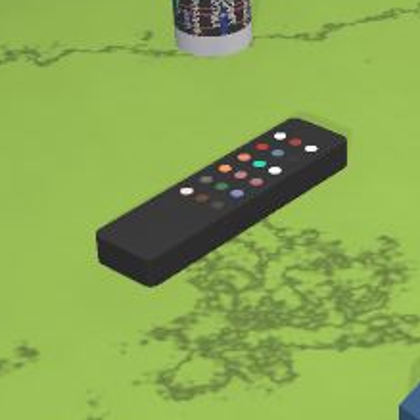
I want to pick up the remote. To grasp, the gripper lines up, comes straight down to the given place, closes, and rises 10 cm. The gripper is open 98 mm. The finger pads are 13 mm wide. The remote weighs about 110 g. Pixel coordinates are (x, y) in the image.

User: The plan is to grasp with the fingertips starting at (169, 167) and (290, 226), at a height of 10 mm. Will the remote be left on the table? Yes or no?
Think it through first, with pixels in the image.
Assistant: Way in: clear.
The fingers overlap it by 8 mm from their tips.
Width at the pads: 44 mm
Once gripped, the pads press on it head-on.
Weight: about 110 g
Center of mass: (227, 197), 1 mm horizontally from the middle of where it's gripped
The pads can hold that.
Answer: No
